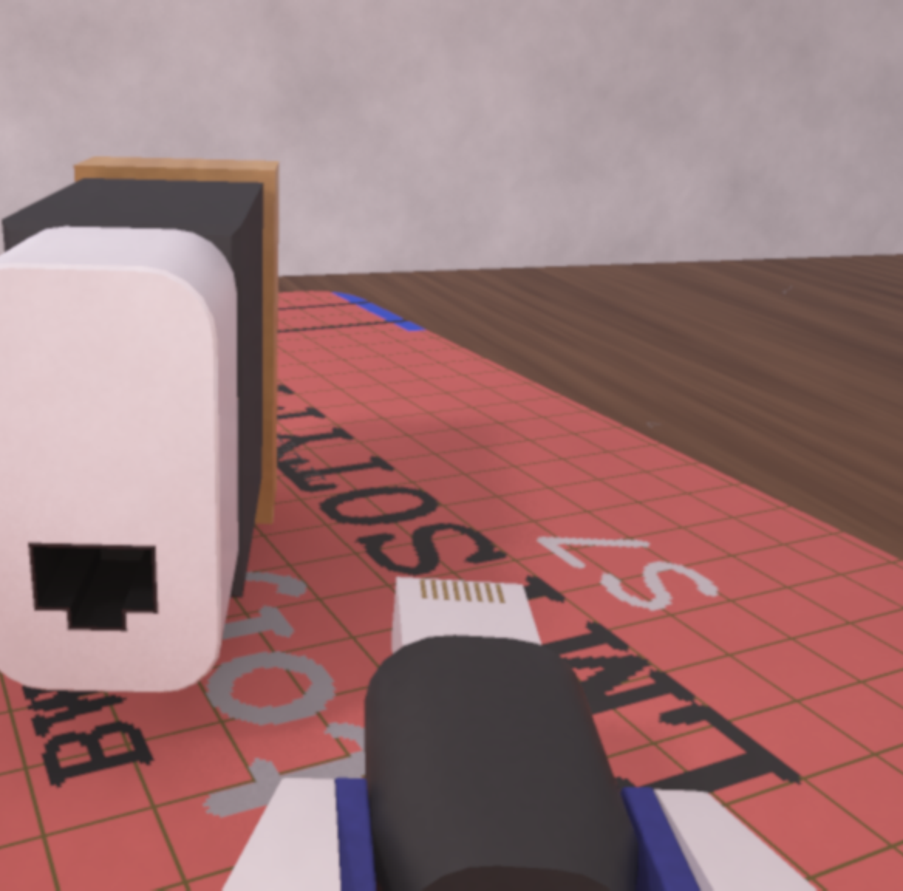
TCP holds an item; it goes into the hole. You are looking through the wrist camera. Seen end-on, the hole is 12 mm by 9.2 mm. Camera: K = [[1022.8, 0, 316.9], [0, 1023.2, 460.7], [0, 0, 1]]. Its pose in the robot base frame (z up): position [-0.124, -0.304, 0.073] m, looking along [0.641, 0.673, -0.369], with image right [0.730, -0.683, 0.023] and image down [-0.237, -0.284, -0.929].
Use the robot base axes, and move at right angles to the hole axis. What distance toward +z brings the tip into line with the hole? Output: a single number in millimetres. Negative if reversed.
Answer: -1.4
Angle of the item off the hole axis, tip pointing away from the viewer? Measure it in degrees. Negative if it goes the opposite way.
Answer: -0.2
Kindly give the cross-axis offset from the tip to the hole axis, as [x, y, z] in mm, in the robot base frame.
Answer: [-25.7, 24.6, -1.4]
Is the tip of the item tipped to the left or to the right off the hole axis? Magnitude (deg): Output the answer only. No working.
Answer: Right, 1.2 deg
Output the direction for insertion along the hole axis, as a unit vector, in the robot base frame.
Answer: [0.69, 0.72, 0.00]
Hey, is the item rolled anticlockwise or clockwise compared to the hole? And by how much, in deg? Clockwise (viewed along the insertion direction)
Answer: Clockwise, 1.5 deg
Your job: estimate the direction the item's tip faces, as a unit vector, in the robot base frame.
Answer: [0.71, 0.71, 0.00]
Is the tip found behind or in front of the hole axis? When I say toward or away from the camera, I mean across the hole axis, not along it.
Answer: In front
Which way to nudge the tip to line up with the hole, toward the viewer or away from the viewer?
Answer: Away
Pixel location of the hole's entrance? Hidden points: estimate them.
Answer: [94, 578]
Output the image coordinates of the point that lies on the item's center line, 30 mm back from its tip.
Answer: [497, 837]
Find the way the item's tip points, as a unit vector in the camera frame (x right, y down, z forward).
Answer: [0.03, -0.37, 0.93]
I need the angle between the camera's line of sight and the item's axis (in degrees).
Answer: 30.5 deg
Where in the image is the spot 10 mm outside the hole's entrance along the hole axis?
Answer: [70, 630]
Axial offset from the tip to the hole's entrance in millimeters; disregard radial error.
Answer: 7.1 mm
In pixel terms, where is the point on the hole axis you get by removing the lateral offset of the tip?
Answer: [78, 614]
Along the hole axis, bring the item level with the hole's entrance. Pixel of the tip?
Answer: [447, 575]
